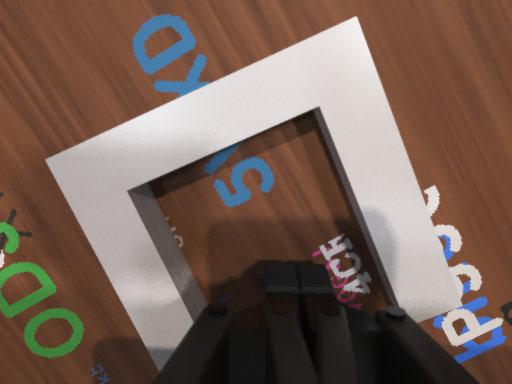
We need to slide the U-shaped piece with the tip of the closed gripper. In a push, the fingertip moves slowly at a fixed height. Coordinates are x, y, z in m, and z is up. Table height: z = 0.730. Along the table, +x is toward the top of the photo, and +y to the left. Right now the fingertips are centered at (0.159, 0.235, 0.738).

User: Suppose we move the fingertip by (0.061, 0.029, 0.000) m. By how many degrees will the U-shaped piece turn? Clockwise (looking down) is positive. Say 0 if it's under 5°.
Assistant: 0

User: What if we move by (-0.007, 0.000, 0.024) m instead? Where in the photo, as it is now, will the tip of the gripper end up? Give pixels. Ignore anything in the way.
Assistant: (300, 362)

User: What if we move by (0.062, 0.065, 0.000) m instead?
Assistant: (78, 99)

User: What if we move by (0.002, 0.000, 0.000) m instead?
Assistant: (294, 292)
